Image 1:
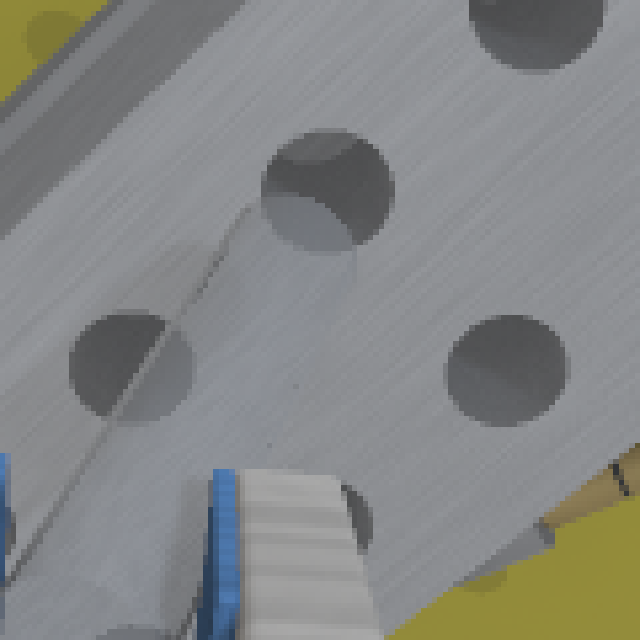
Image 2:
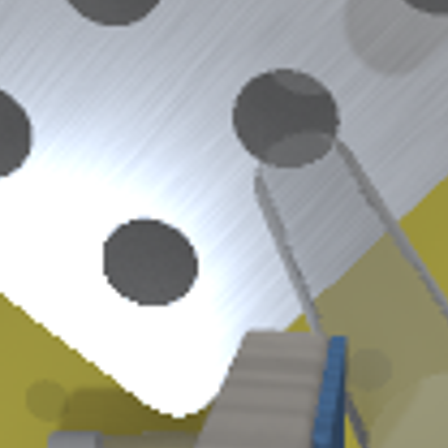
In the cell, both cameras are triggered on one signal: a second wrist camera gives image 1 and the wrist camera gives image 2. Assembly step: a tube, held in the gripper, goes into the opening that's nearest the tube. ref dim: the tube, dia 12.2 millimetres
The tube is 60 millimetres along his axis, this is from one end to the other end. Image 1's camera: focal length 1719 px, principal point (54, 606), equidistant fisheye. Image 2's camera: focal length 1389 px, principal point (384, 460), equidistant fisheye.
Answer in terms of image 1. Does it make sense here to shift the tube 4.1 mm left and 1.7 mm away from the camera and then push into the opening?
Not yet. That move goes the wrong way. Swing the tube's back end 17° right, pivoting on its tip. Shift the tube 4.1 mm right and 1.7 mm away from the camera. Then guide it straight in.
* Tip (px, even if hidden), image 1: (294, 250)
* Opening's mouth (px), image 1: (327, 192)
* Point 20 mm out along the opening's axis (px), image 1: (345, 273)
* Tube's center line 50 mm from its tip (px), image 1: (121, 564)
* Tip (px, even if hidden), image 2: (305, 179)
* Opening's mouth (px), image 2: (285, 119)
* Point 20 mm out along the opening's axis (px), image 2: (263, 184)
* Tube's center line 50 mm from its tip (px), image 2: (413, 383)
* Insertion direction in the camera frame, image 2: [0.06, -0.58, 0.81]
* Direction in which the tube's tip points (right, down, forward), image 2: [-0.23, -0.51, 0.83]
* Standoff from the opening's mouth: 16.8 mm
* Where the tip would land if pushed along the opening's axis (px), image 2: (321, 125)
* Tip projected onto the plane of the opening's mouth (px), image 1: (284, 184)
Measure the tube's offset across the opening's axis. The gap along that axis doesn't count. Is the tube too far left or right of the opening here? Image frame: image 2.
right
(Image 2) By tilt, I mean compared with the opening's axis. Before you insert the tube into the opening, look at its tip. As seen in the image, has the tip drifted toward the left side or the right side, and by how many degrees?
The left side, 15 degrees
